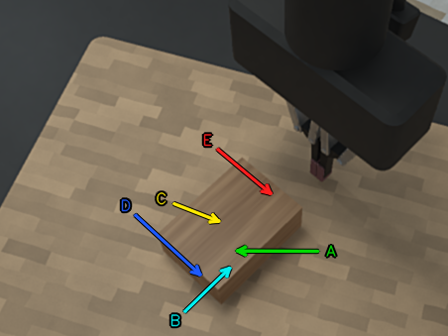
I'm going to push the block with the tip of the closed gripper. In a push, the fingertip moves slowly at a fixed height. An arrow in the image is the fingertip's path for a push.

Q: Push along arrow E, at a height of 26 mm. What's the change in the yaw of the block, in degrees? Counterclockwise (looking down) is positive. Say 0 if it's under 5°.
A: -34

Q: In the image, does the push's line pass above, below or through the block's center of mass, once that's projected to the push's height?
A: Above it

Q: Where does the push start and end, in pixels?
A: From (217, 149) to (270, 193)
